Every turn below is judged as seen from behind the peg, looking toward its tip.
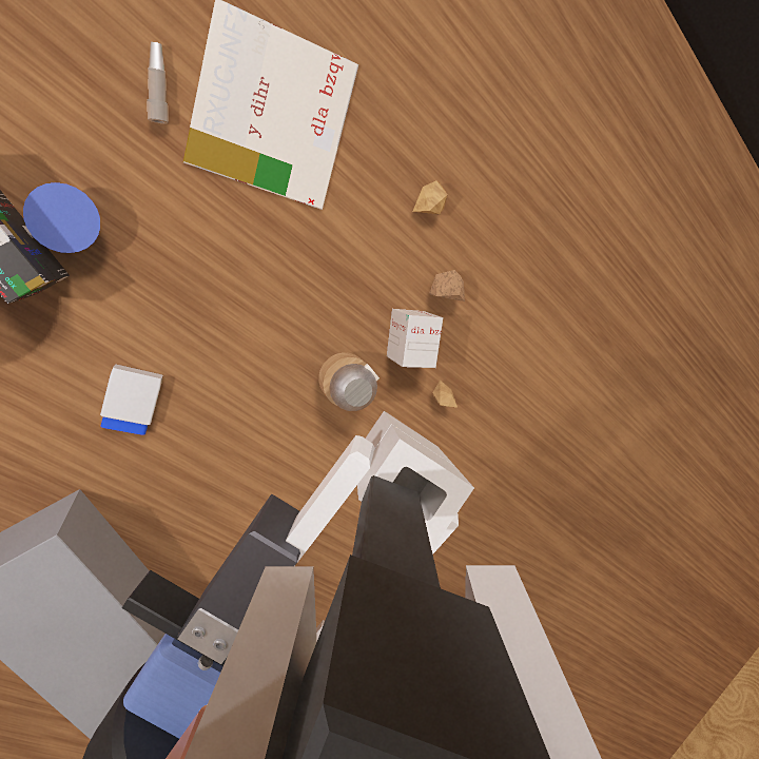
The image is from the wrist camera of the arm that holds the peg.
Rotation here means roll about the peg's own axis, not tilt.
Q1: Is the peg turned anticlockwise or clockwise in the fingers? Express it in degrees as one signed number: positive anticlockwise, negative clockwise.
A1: -21

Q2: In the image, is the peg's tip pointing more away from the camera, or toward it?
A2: Away

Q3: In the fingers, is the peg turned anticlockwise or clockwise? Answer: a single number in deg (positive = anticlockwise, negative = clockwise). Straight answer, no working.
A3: -21
